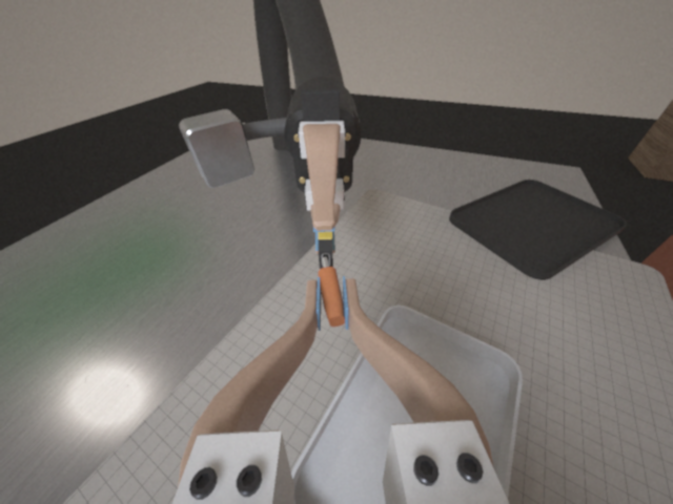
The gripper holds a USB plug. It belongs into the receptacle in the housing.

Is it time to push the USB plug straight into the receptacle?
No. Tilt the USB plug's rear end 8° to the left and 6° nearer to the camera, pivoting on its tip. Twist it 6° clockwise, as seen from its rear end. Move the USB plug 3 mm further from the camera. Then push it straight in.
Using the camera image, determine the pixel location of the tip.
[325, 261]
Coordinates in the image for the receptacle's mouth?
[325, 260]
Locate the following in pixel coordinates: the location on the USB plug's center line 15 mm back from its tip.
[330, 289]
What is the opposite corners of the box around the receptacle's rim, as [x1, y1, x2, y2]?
[322, 254, 329, 265]
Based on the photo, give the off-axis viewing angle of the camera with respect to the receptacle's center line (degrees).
48
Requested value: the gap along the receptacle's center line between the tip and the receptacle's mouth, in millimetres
4
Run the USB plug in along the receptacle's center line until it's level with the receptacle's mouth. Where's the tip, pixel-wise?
[325, 255]
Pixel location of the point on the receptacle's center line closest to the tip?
[326, 266]
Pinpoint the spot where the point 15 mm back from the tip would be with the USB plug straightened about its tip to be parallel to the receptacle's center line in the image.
[325, 288]
